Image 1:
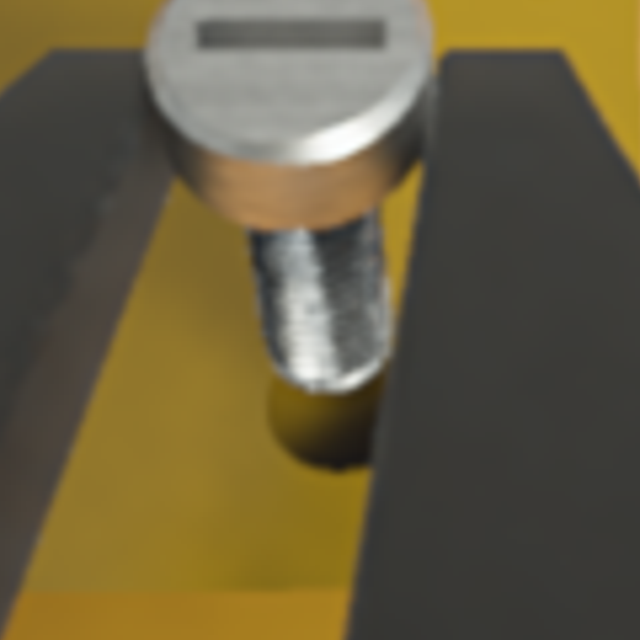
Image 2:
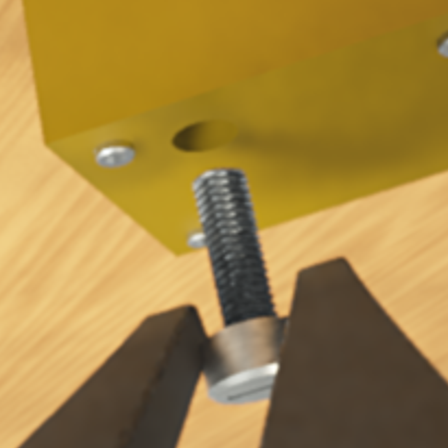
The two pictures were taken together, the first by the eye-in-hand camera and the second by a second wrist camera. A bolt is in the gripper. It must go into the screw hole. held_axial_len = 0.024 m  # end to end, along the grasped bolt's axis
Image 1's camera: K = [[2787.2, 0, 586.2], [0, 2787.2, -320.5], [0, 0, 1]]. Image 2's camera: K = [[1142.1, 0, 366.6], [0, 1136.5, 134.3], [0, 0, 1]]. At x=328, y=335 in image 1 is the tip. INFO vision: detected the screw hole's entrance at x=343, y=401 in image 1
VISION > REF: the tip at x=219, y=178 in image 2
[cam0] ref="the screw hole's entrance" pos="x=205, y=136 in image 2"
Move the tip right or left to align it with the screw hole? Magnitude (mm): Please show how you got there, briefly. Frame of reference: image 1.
Tip at x=328, y=335, screw hole at x=343, y=401
Gap along the axis ≈ 5.2 mm
Pushed straight in, it lands at x=336, y=391
Its miss has a component of 5.9 px left
Scale that way ≈ 21.26 px/mm
Offset = 5.9 / 21.26 = 0.3 mm
So: 0.3 mm right
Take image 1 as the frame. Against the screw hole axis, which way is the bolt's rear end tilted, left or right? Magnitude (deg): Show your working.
Tip at x=328, y=335
20 mm back along its center line: x=295, y=85
If it were straight, that would be at x=293, y=85
The difference has a component of 1.9 px right
At about 24.65 px/mm, that's 1.9 / 24.65 = 0.1 mm
Its rear end leans asin(0.1 / 20) = 0° that way
So: 0 deg
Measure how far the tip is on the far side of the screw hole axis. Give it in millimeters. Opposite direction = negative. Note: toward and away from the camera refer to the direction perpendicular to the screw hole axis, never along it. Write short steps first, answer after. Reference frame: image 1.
Image 1: tip at x=328, y=335, screw hole at x=343, y=401
Image 2: tip at x=219, y=178, screw hole at x=205, y=136
Let g be the gap along the axis, d the offset away from image 1's camera, and s the offset to the right in image 1
s ≈ -0.3 mm
In image 1 it looks 3.0 mm out along the axis: 0.48 g + 0.87 d = 3.0
In image 2 it looks 4.8 mm out along the axis: 0.89 g + 0.41 d + 0.18 s = 4.8
Solving: g = 5.2 mm, d = 0.6 mm
So: +0.6
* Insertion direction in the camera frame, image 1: [0.00, 0.68, 0.73]
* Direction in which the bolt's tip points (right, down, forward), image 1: [0.00, 0.68, 0.73]
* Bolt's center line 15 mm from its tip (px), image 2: x=247, y=308
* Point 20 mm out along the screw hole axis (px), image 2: x=243, y=306
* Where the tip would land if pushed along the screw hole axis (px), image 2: x=210, y=137
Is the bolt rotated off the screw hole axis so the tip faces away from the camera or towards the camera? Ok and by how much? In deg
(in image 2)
0 deg
